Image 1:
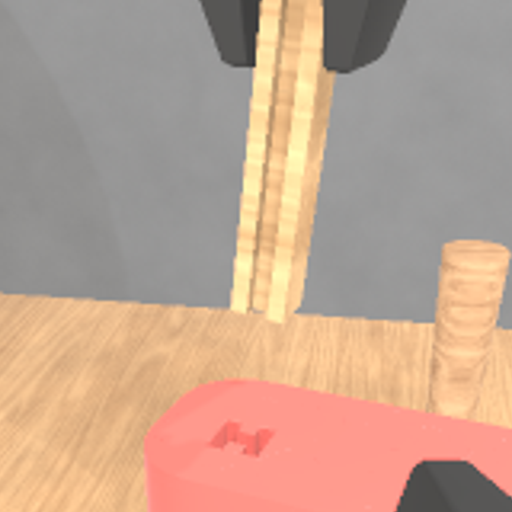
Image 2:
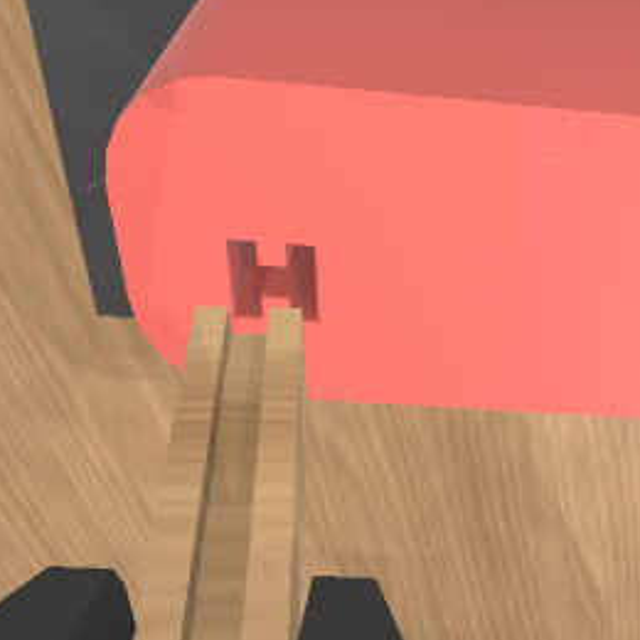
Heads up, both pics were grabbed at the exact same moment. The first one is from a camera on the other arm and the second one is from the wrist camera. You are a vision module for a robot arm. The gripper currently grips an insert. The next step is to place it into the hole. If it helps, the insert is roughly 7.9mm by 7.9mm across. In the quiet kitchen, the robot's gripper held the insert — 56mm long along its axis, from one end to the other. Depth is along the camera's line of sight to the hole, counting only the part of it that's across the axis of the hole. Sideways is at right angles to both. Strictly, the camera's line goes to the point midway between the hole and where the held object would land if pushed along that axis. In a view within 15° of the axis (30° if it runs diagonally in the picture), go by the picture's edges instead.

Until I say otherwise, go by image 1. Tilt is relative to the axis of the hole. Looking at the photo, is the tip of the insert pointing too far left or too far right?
It's pointing too far left.

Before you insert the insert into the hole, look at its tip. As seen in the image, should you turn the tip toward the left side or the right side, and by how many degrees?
The right side, 5.2 degrees

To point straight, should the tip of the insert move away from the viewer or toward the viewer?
toward

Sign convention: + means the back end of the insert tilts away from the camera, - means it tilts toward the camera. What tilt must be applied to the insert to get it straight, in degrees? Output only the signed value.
+2.1

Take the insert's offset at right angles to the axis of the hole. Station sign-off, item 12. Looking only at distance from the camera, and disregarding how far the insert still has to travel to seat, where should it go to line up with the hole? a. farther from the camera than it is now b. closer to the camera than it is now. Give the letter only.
b

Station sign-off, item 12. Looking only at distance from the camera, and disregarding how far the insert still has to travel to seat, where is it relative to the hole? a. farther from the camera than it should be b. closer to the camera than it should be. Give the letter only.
a

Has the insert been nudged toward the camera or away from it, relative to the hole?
Away from it

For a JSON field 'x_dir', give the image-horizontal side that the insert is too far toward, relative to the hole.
right
